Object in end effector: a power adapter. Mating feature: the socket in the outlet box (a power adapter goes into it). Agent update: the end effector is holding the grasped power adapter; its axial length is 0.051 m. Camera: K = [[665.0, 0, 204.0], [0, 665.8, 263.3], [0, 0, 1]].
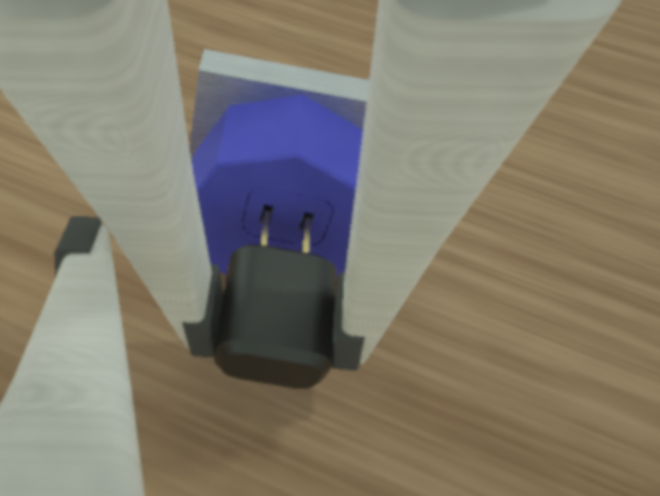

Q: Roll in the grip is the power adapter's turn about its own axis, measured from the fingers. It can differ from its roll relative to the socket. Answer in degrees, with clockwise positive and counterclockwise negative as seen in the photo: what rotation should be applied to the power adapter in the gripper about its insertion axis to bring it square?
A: -11°

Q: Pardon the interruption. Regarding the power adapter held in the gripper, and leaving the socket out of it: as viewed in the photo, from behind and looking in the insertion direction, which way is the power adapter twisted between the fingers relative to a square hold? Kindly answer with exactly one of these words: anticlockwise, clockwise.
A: clockwise

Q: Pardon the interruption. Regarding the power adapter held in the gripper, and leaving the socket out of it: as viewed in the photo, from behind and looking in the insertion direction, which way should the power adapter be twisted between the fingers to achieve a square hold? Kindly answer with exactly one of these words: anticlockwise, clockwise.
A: anticlockwise

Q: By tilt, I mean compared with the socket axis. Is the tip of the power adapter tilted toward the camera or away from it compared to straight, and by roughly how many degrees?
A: Toward the camera, 9°
